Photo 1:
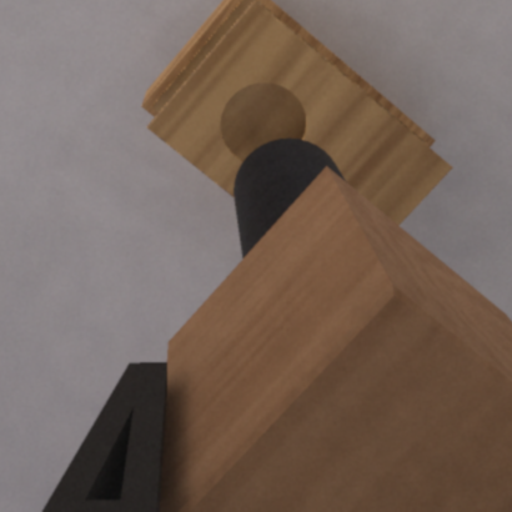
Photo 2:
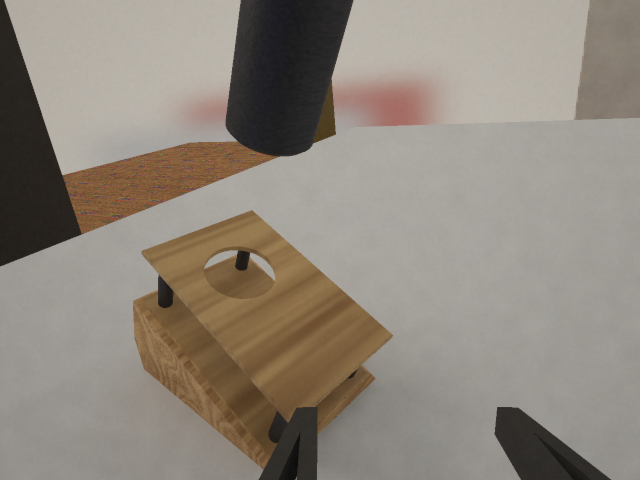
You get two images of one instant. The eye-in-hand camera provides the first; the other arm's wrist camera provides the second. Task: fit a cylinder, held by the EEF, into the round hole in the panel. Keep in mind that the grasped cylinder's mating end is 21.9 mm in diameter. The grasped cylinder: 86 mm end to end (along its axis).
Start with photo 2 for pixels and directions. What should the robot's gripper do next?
It's lined up and straight, so slide it straight in.
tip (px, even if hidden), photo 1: (287, 188)
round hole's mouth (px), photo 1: (263, 125)
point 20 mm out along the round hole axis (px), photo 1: (270, 146)
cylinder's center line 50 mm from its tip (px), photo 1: (331, 313)
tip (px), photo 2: (269, 135)
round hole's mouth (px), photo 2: (240, 271)
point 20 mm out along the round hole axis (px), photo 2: (250, 224)
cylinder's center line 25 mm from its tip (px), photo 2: (291, 29)
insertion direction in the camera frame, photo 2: [-0.26, 0.73, 0.63]
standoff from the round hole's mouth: 49.3 mm
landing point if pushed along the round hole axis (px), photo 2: (242, 271)
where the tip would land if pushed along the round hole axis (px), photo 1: (265, 125)
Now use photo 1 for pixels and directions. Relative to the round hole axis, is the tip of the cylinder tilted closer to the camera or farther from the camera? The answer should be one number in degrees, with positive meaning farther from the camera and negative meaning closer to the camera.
0
